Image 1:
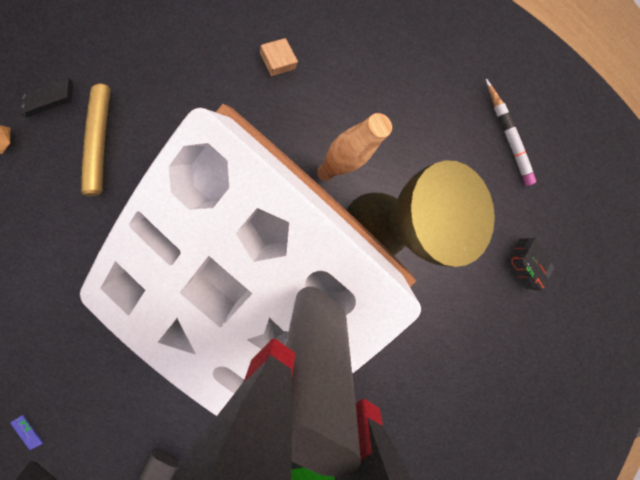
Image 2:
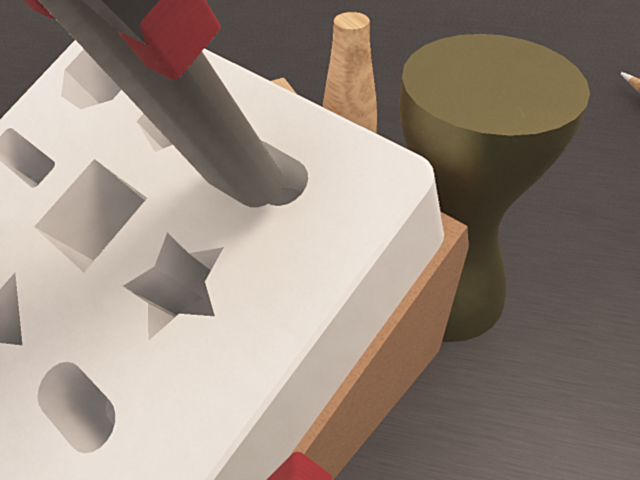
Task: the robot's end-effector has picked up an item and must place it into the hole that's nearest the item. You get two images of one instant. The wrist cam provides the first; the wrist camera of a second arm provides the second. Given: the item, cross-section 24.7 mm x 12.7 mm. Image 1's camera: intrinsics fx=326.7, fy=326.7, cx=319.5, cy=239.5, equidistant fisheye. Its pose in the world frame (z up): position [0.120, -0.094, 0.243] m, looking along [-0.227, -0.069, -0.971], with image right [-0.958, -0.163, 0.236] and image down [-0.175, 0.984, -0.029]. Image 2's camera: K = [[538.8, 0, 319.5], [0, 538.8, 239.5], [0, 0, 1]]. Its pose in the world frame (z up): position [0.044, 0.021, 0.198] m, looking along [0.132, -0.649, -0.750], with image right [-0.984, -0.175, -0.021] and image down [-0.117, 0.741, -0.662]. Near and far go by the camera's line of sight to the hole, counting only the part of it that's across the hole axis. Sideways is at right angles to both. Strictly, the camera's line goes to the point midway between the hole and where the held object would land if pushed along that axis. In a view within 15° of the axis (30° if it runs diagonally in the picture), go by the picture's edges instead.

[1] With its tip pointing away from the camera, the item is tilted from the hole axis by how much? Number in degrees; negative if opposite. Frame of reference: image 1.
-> 0
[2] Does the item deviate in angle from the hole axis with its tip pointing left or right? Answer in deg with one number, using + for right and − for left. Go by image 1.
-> 0
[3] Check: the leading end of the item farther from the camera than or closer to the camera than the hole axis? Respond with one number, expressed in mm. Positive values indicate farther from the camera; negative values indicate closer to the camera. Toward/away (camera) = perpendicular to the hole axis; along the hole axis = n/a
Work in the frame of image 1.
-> 3.9
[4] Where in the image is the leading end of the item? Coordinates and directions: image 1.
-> (321, 308)
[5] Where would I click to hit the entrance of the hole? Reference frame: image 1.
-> (330, 294)
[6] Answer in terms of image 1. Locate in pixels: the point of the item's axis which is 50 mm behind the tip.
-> (317, 384)
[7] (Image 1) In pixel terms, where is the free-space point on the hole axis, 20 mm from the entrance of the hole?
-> (330, 315)
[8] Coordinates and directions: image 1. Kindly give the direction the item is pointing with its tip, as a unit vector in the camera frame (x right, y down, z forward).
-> [0.02, -0.26, 0.97]
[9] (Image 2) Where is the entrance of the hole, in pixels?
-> (265, 171)
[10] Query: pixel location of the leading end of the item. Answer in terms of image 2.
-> (241, 174)
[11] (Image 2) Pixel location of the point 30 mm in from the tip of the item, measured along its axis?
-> (182, 100)
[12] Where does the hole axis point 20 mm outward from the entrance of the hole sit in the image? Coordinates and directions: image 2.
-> (234, 127)
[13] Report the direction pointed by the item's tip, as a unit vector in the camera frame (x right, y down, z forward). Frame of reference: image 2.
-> [0.27, 0.39, 0.88]
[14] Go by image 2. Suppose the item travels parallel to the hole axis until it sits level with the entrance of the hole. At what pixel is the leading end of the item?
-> (251, 187)
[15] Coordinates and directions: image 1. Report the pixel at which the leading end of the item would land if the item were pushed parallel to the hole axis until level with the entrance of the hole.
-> (321, 301)
